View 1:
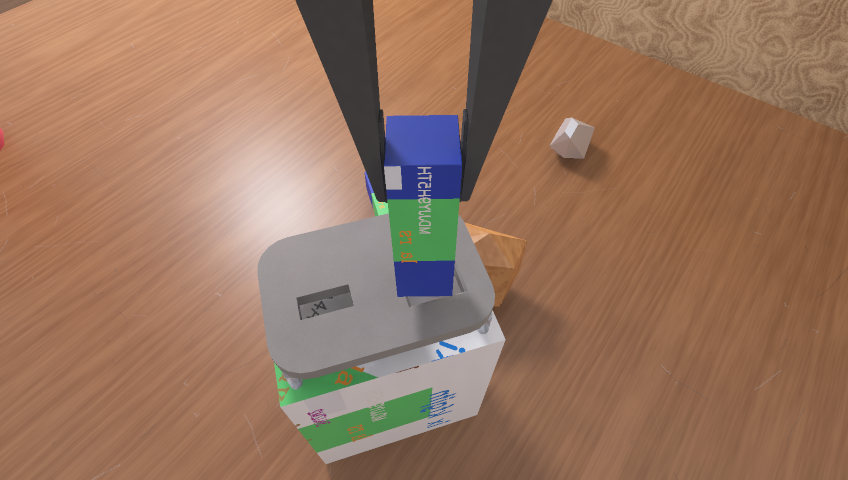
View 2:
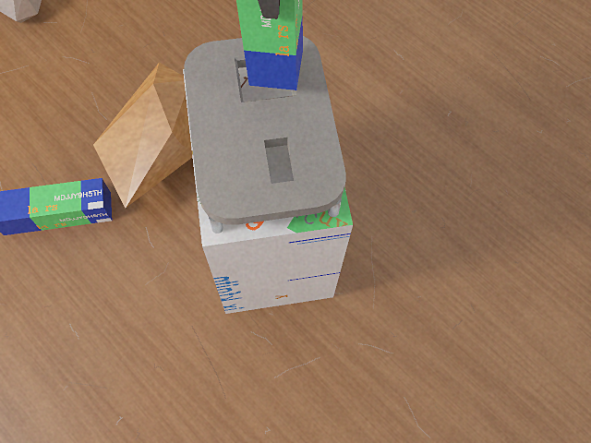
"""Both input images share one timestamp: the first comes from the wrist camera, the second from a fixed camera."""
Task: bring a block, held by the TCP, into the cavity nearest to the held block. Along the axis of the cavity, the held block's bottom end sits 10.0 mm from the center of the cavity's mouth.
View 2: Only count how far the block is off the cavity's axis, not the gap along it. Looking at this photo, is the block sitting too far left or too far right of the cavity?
It's sitting too far right.
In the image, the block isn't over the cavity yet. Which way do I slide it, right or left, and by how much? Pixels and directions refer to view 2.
Left, 5 mm
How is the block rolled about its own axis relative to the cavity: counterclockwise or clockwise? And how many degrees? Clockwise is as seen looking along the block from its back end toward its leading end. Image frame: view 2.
17° clockwise
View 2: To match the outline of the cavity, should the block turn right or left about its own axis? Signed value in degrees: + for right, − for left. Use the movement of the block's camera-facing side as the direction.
17
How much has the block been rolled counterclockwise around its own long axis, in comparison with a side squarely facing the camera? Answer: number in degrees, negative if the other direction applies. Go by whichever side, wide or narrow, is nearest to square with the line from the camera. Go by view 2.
-12
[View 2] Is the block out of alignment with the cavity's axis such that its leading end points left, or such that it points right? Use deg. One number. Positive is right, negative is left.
2
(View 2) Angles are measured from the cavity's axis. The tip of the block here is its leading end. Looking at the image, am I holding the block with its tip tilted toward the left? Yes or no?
No
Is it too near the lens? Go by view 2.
Yes
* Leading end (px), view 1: (424, 273)
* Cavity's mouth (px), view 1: (429, 274)
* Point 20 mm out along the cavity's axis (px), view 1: (430, 247)
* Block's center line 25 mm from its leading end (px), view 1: (423, 235)
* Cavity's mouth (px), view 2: (264, 76)
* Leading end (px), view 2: (276, 68)
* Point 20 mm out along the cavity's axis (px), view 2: (263, 47)
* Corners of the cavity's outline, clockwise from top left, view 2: (236, 59), (285, 53), (293, 94), (243, 100)
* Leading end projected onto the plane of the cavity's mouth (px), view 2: (276, 82)
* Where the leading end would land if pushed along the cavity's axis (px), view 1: (424, 286)
